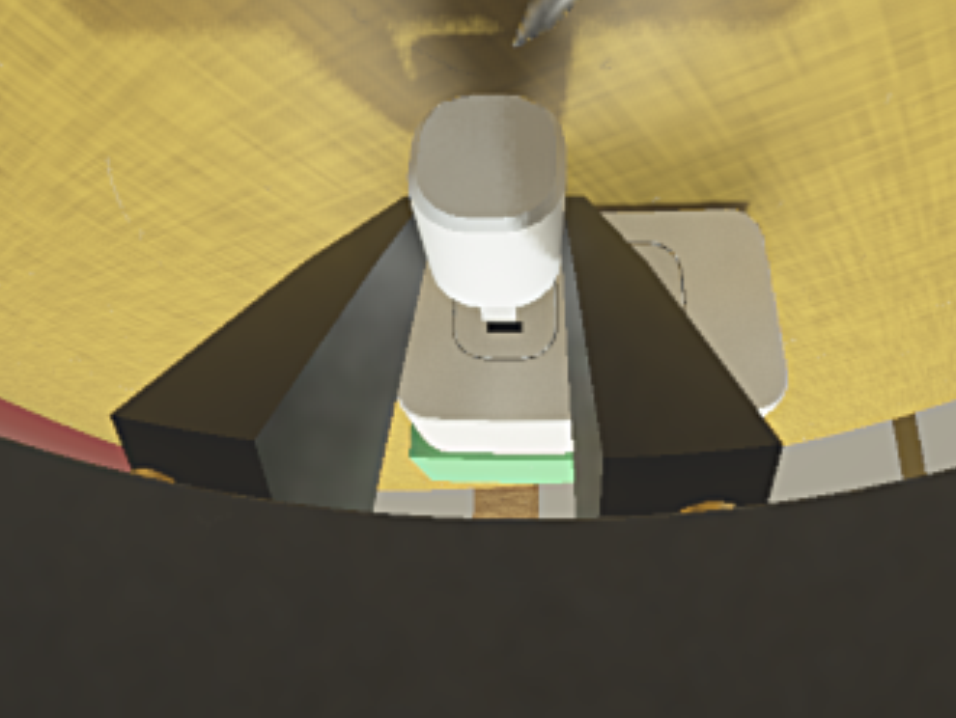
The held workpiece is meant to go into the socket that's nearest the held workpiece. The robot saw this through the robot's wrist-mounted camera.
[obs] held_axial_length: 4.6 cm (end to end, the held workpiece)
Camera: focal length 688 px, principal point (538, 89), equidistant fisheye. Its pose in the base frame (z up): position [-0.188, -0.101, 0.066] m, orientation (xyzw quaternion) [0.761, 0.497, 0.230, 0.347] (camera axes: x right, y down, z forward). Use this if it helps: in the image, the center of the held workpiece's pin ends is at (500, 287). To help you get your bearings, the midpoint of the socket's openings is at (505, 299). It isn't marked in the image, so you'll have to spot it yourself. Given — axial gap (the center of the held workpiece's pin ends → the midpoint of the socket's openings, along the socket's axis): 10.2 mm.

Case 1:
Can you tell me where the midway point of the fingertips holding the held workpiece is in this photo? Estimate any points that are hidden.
(495, 217)

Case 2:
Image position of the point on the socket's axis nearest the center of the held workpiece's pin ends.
(502, 279)

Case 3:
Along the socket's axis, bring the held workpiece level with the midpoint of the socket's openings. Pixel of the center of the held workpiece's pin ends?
(502, 307)

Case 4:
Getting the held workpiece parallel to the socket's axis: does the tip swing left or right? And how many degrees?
right, 0.3°

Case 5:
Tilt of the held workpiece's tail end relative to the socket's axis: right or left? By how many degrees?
right, 0.3°

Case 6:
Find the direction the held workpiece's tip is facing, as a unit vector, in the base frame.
[0.91, -0.40, 0.00]

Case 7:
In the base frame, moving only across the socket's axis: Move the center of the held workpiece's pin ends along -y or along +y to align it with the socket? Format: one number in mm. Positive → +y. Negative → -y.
0.4

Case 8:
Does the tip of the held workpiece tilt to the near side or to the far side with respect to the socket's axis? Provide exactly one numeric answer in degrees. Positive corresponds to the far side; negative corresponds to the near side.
0.2

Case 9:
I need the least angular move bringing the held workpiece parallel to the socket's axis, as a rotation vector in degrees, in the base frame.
[0, 0, 0]

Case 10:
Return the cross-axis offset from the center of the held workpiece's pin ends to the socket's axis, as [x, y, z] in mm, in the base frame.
[0.2, 0.4, -1.8]

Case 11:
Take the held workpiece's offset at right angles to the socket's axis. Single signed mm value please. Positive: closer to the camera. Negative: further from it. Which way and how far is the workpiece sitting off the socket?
1.8
